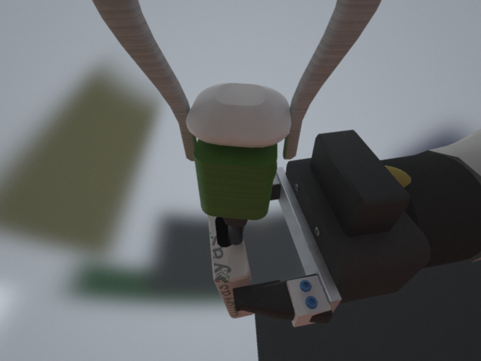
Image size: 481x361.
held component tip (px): (237, 228)
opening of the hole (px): (224, 229)
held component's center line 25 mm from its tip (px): (237, 200)
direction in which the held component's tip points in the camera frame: [-0.02, 0.71, 0.70]
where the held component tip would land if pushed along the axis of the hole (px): (237, 231)
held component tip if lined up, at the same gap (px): (223, 226)

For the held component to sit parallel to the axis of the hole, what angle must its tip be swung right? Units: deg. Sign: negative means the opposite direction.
8

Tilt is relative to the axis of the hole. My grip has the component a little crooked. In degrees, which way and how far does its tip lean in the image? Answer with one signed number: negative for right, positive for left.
8°

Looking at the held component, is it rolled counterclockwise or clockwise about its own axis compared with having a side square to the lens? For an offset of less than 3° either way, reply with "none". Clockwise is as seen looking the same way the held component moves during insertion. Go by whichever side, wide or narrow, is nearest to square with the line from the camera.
clockwise

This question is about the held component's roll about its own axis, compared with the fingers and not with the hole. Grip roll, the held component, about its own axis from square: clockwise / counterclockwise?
clockwise

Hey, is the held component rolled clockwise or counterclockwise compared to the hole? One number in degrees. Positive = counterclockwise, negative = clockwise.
-15

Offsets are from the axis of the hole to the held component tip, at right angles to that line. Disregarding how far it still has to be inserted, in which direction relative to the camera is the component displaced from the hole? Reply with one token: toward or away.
toward

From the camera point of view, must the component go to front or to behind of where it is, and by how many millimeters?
To behind, 3.7 mm
